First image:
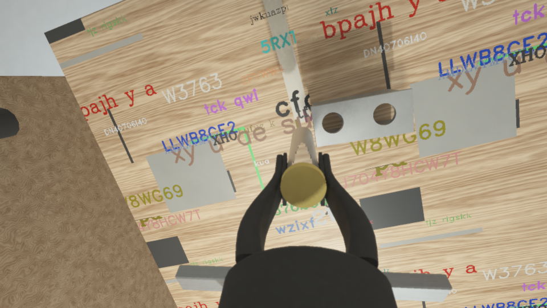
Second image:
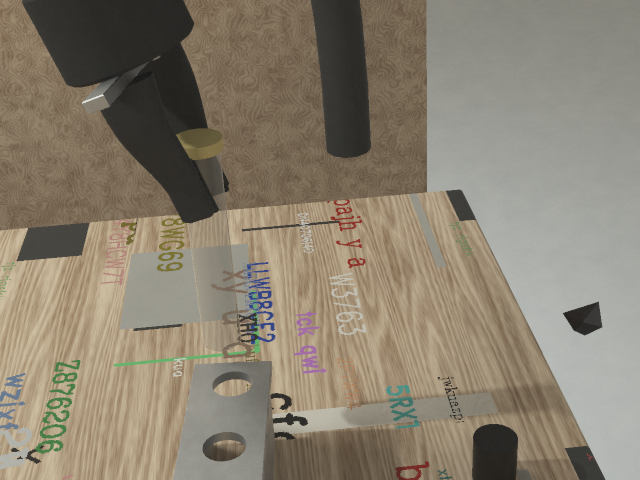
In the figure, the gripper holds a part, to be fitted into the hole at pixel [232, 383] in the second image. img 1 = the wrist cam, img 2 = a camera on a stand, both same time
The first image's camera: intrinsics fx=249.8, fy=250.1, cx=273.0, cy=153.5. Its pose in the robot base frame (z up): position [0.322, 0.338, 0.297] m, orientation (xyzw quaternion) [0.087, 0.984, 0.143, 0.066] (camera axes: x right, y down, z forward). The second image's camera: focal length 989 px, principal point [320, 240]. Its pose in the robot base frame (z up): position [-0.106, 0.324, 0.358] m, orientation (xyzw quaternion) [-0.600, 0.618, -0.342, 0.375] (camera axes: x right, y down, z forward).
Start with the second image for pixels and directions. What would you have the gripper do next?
Shift the part 2.5 mm to the right and 31.7 mm toward the viewer. Then push it straight in.
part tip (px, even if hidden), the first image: [302, 136]
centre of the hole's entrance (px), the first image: [332, 123]
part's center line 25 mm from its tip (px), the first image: [302, 143]
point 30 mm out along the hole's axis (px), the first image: [337, 129]
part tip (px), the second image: [222, 341]
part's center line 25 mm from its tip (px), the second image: [217, 302]
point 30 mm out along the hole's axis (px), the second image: [226, 335]
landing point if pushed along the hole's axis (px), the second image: [223, 349]
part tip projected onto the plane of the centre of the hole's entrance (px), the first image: [302, 135]

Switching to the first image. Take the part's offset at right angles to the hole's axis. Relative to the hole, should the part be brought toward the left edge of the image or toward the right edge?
It should be brought toward the right edge.

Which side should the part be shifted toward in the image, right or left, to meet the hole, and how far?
Right, 29.0 mm
